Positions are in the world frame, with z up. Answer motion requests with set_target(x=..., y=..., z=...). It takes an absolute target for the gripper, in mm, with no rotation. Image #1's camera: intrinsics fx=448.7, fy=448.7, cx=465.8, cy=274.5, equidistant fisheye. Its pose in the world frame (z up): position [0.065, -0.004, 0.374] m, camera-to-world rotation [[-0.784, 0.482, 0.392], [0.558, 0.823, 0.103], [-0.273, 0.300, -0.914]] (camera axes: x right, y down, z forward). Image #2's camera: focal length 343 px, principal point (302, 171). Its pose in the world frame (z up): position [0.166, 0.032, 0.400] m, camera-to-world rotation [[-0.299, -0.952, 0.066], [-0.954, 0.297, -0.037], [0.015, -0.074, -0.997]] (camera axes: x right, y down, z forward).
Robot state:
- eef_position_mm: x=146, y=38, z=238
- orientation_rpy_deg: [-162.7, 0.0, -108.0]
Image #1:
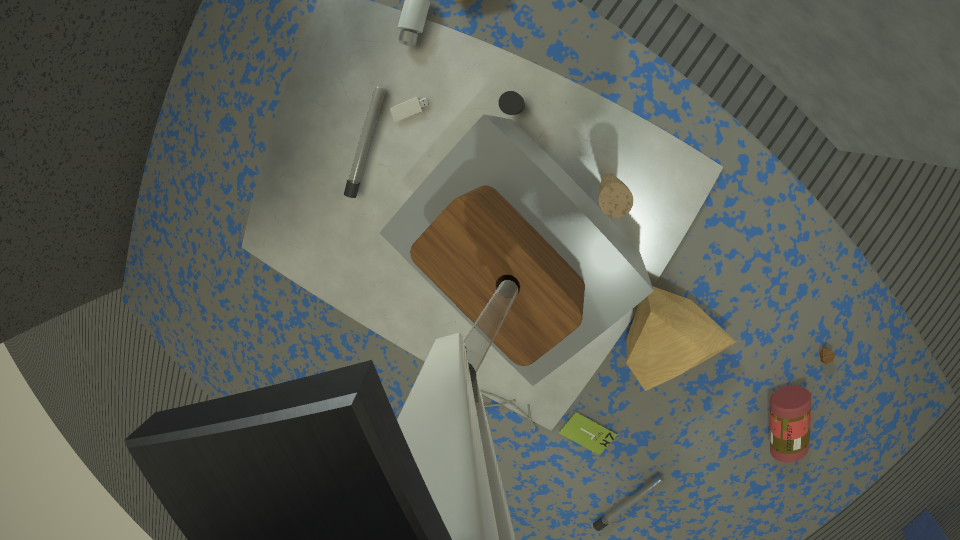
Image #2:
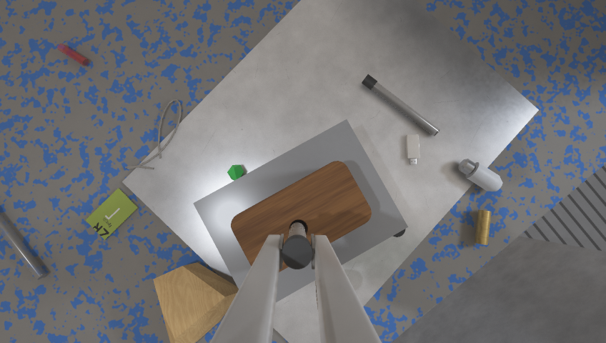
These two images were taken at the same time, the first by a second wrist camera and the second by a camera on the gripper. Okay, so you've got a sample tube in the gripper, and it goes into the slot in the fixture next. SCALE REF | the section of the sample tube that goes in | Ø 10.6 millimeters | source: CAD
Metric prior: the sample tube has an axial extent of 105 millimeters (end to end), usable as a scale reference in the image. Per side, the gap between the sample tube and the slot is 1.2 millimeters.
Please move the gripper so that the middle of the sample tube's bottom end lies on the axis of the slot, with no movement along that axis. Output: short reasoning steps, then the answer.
Now at x=146, y=38, z=238
Move by x=0, y=-1, z=0
x: 146 + 0 = 146
y: 38 - 1 = 37
z: 238 + 0 = 238
=> set_target(x=146, y=37, z=238)
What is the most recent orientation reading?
[-162.7, 0.0, -108.0]
